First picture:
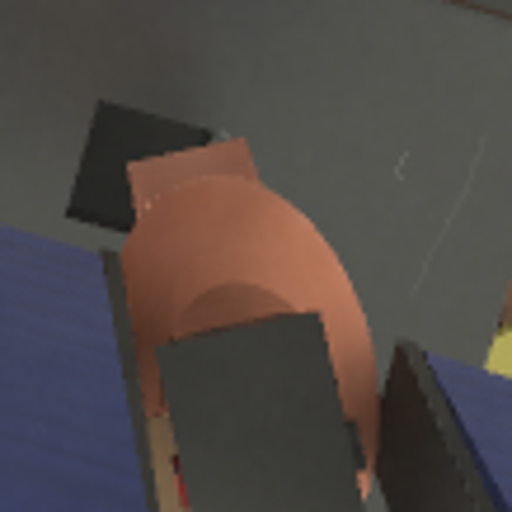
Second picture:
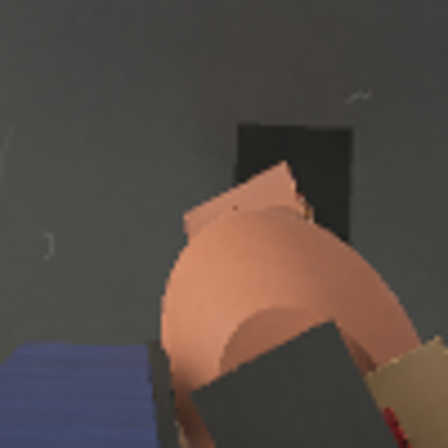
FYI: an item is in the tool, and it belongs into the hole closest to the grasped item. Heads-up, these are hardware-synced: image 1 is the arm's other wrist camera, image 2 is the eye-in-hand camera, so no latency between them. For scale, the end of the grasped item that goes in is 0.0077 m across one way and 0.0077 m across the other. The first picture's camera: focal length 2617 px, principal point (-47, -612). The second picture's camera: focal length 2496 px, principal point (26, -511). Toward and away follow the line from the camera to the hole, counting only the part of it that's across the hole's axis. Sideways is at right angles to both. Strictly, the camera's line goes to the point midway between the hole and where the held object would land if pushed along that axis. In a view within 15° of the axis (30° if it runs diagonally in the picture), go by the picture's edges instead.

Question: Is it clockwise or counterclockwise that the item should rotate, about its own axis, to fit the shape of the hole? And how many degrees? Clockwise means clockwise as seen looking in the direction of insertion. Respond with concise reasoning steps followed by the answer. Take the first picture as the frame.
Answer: Across its tip, its midline runs from (139, 221) to (256, 195)
Matched to the hole, that would run from (140, 190) to (256, 225)
So it's rolled about 29° counterclockwise
=> Clockwise, 29°
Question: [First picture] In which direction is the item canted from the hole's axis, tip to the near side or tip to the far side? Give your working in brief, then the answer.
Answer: Tip at (198, 208)
30 mm back along its center line: (242, 376)
If it were straight, that would be at (287, 394)
The difference has a component of 34.7 px to the near side
At about 18.74 px/mm, that's 34.7 / 18.74 = 1.9 mm
Its tail end leans asin(1.9 / 30) = 4° that way, so its tip points to the far side
=> Far side
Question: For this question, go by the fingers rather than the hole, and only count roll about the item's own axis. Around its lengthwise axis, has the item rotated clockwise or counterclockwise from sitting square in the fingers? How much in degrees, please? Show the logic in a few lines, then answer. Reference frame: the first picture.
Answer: Across its tip, its midline runs from (139, 221) to (256, 195)
Square in the fingers, that would run from (140, 190) to (256, 225)
So it's rolled about 29° counterclockwise
=> Counterclockwise, 29°
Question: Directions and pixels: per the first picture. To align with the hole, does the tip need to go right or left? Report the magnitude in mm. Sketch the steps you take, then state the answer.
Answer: Tip at (198, 208), hole at (139, 174)
Gap along the axis ≈ 9.3 mm
Pushed straight in, it lands at (176, 163)
Its miss has a component of 38.8 px right
Scale that way ≈ 14.78 px/mm
Offset = 38.8 / 14.78 = 2.6 mm
=> Left, 2.6 mm
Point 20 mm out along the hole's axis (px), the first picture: (183, 279)
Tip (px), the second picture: (260, 237)
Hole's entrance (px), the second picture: (293, 184)
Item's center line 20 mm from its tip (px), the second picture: (287, 332)
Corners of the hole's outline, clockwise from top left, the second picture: (237, 123), (353, 128), (351, 245), (234, 239)
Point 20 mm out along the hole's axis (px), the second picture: (296, 263)
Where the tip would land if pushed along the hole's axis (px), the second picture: (261, 202)
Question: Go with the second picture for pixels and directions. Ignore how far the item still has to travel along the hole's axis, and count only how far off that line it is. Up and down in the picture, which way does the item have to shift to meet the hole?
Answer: Up
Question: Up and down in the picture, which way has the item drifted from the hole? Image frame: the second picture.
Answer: Down
